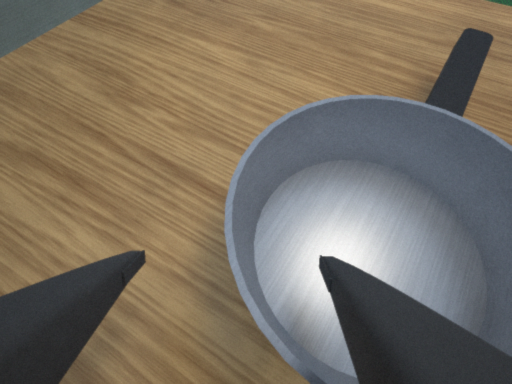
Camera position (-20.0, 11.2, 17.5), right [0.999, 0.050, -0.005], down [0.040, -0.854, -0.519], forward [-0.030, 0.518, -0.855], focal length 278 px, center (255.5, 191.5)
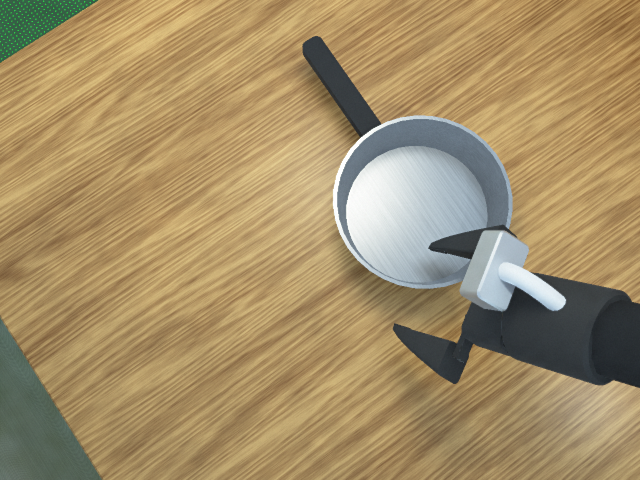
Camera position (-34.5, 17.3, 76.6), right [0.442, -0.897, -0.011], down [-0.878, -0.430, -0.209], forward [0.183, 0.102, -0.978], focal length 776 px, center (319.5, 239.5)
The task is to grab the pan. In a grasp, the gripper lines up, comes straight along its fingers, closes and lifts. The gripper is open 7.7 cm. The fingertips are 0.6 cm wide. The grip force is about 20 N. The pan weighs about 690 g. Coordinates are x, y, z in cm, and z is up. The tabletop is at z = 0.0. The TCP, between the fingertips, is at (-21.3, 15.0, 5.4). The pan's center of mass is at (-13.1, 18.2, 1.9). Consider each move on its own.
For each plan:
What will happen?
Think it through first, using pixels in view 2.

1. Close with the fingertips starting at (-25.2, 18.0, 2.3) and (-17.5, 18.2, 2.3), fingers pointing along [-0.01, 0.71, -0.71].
Open fingertips: (363, 313) and (396, 242)
Their height above the table: 2.3 cm
Way in: clear.
The fingers overlap it by 4.7 cm from their tips.
Width at the pads: 0.8 cm
Once gripped, the pads press on it about 15° from head-on.
Weight: about 690 g
Center of mass: (414, 203)
That's more twist than the pads can resist.
Answer: It swings in the fingers, since they grip too far from its center of mass.

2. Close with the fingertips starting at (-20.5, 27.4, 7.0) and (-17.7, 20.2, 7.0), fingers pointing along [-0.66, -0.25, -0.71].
Open fingertips: (297, 217) and (380, 224)
Their height above the table: 7.0 cm
Way in: clear.
Between the pads: nothing. They close 1.9 cm short of it.
Answer: The fingers miss it, and close on air.
